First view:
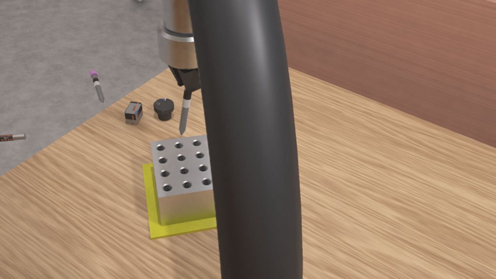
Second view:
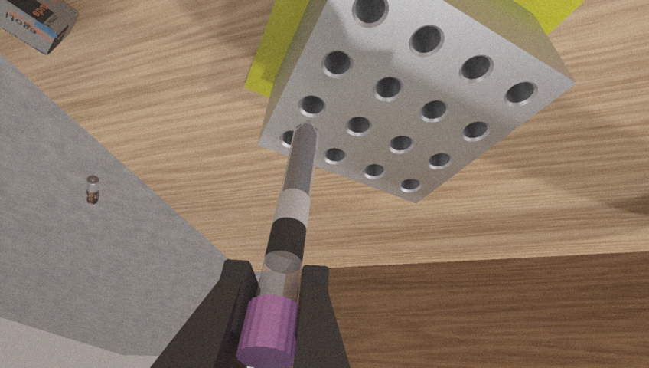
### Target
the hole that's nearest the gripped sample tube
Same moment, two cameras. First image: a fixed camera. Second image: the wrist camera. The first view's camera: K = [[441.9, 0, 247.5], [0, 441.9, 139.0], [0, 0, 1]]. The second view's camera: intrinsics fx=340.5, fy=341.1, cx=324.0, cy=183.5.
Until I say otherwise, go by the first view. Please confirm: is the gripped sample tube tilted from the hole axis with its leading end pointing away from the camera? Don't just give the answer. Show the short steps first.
If it were straight, the gripped sample tube would be seen about 49° from end-on
It's seen about 55° from end-on
Its back end leans 55 - 49 = 6° away from the camera, so its leading end points towards the camera
Answer: No
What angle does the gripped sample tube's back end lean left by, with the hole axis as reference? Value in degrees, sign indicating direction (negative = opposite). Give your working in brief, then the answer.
Leading end at (181, 135)
50 mm back along its center line: (185, 106)
If it were straight, that would be at (179, 107)
The difference has a component of 6.1 px right
At about 0.73 px/mm, that's 6.1 / 0.73 = 8.4 mm
Its back end leans asin(8.4 / 50) = 10° that way, so its leading end points left
Answer: -10
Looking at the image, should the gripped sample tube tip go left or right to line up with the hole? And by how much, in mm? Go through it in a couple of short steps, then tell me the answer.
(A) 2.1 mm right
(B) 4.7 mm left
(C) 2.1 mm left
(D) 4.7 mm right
Leading end at (181, 135), hole at (178, 145)
Gap along the axis ≈ 17.2 mm
Pushed straight in, it lands at (181, 143)
Its miss has a component of 3.2 px right
Scale that way ≈ 0.68 px/mm
Offset = 3.2 / 0.68 = 4.7 mm
Answer: B
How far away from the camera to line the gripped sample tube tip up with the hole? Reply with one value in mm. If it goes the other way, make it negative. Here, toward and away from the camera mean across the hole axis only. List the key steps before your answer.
The first view: leading end at (181, 135), hole at (178, 145)
The second view: leading end at (308, 122), hole at (312, 106)
Let g be the gap along the axis, d the offset away from the first view's camera, and s the offset to the right in the first view
s ≈ 4.6 mm
In the first view it looks 14.6 mm out along the axis: 0.74 g + 0.68 d = 14.6
In the second view it looks -0.7 mm across the axis (right is positive): -0.91 d + 0.41 s = -0.7
Solving: g = 17.1 mm, d = 2.8 mm
Answer: -2.8
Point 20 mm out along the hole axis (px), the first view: (178, 135)
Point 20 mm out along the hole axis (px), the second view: (308, 135)
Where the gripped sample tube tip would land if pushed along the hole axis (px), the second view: (311, 97)
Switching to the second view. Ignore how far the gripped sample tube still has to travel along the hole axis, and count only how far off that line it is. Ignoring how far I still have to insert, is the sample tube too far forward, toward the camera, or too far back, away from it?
It's too far forward.
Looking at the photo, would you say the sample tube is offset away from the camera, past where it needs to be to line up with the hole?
No
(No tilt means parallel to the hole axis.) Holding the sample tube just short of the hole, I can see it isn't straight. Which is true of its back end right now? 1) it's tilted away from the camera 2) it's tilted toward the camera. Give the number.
2
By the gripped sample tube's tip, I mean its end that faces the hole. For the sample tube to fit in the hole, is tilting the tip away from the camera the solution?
No
